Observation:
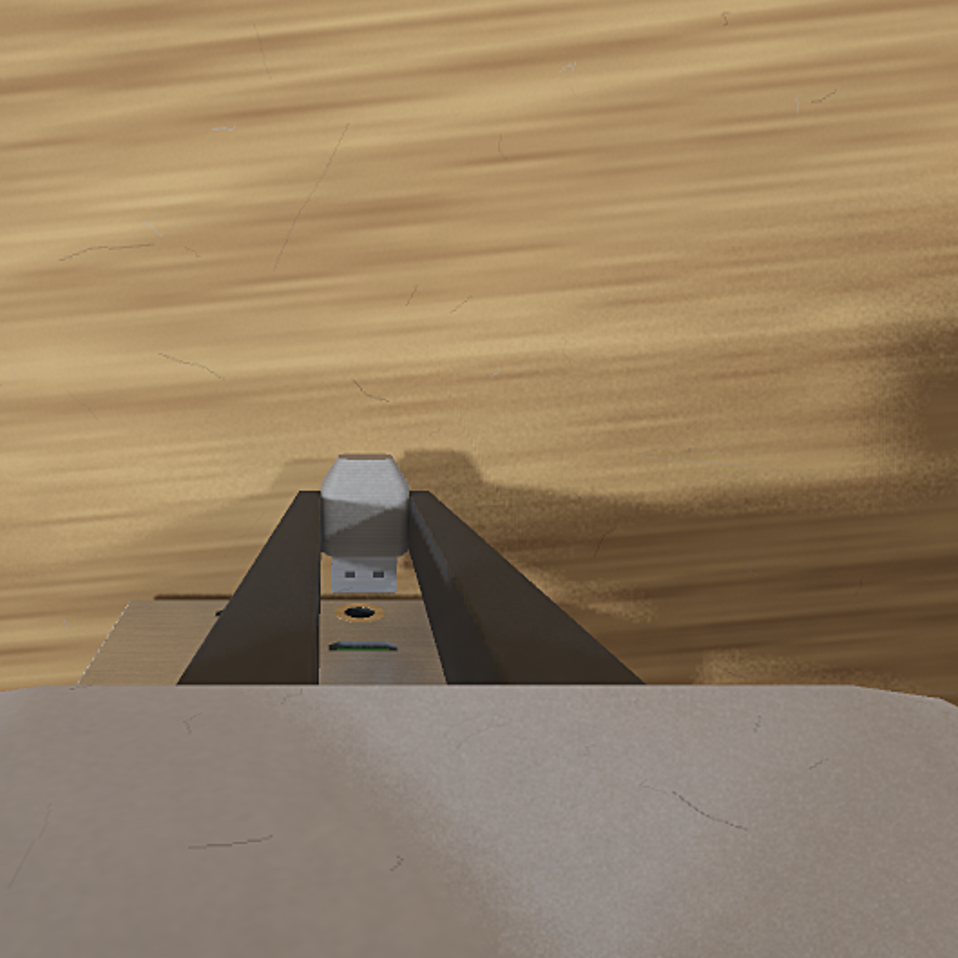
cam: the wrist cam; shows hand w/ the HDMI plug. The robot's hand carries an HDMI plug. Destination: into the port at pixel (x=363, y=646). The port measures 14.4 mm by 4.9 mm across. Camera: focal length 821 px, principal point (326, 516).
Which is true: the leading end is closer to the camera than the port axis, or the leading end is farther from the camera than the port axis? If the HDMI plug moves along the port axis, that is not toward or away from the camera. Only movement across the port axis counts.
farther
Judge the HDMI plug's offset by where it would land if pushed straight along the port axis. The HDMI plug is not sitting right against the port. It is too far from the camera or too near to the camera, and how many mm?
Too far from the camera, by 10 mm.
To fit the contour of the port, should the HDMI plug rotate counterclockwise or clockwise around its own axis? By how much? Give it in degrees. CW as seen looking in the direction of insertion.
0 degrees
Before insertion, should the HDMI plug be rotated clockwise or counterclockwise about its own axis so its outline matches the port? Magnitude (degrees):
0 degrees
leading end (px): (363, 589)
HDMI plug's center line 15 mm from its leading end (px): (364, 523)
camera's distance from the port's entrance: 17.5 cm
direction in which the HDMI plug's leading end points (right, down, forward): [0.00, 0.97, 0.26]
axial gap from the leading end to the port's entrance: 9 mm
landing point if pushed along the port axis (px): (363, 627)
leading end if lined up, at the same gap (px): (363, 606)
